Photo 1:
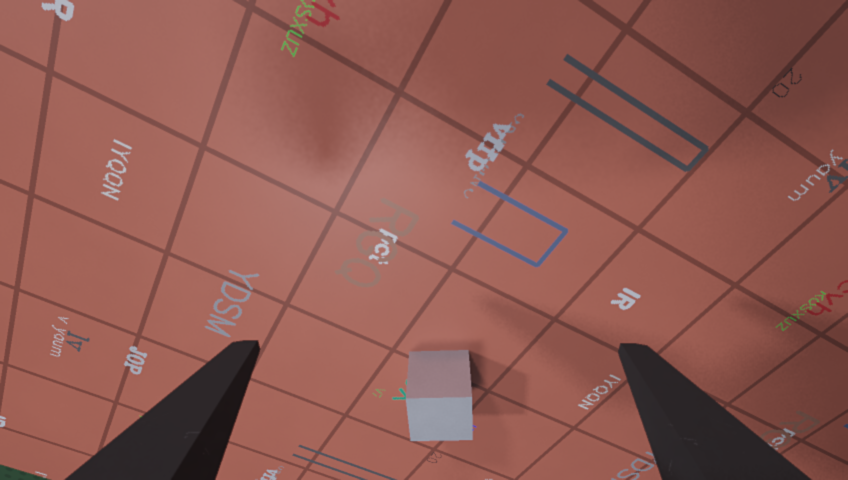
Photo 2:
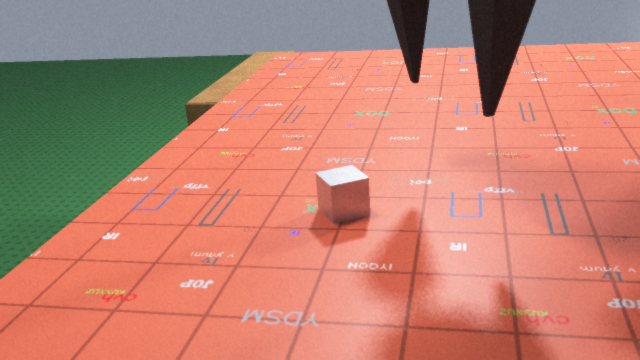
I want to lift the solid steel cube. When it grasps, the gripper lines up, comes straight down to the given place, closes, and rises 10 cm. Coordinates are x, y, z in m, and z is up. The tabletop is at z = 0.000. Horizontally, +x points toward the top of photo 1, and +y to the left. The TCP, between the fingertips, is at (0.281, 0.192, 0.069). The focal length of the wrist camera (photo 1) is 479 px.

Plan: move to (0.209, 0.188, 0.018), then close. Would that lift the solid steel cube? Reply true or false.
true

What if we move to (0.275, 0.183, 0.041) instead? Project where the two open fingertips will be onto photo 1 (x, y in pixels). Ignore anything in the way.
(315, 297) and (614, 298)

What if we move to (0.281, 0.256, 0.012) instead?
(141, 236) and (397, 237)

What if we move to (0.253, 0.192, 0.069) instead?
(275, 411) and (600, 415)

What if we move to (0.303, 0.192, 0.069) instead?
(243, 278) and (637, 280)
